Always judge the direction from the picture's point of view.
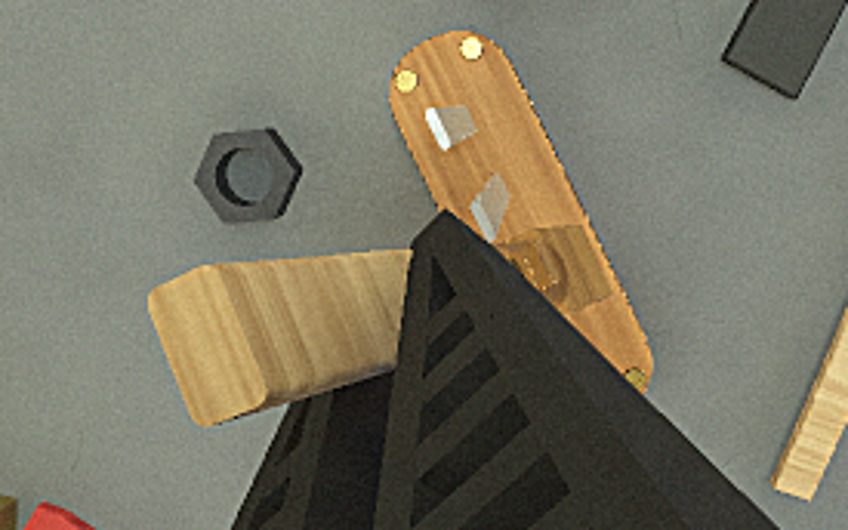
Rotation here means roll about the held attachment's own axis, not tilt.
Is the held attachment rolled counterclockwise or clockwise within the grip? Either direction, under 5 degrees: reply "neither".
Clockwise
